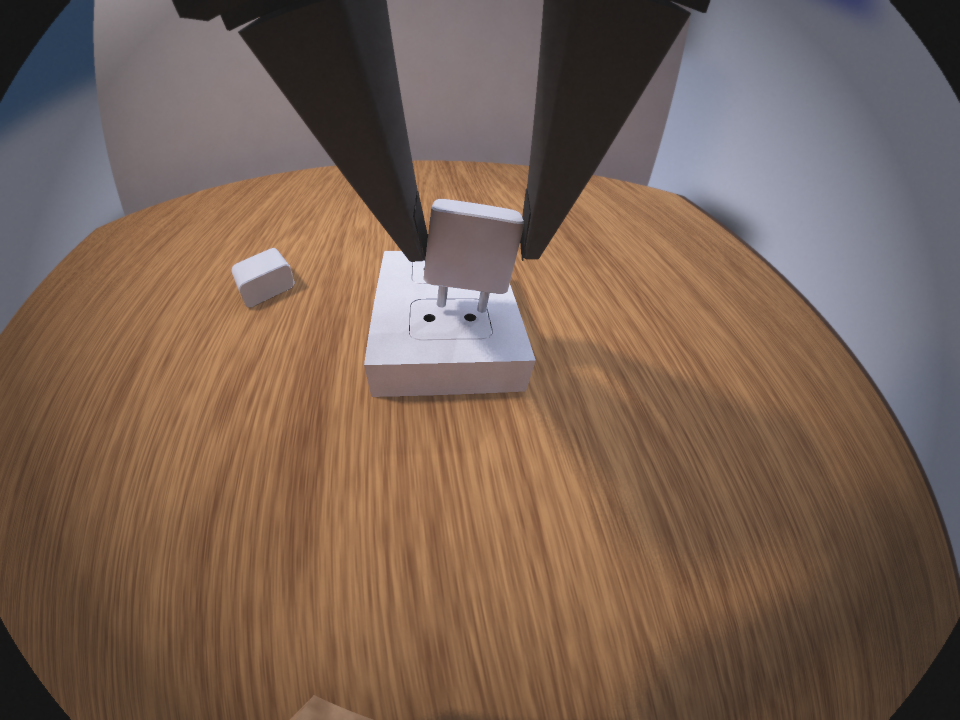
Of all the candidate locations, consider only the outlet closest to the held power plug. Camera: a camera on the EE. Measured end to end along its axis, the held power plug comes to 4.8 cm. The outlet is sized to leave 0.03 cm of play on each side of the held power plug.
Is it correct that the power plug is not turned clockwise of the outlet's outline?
No

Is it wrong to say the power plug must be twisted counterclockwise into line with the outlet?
No

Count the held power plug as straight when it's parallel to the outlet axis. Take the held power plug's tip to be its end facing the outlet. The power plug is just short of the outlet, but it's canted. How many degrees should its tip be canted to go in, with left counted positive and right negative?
-4°

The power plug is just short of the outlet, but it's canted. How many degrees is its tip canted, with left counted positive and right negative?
+4°

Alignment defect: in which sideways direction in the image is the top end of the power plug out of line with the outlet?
Right

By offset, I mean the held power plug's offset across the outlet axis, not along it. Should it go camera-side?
Yes.

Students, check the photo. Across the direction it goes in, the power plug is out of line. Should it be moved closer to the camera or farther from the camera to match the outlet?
Closer

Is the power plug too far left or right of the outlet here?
right

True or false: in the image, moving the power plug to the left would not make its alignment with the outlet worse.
True

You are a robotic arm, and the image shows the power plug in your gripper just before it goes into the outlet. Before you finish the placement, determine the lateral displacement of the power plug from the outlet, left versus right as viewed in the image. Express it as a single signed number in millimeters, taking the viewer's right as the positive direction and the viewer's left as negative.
+5.0 mm

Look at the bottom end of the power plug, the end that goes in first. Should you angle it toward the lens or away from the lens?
away

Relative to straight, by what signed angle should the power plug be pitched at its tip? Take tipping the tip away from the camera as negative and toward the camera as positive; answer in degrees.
-6°
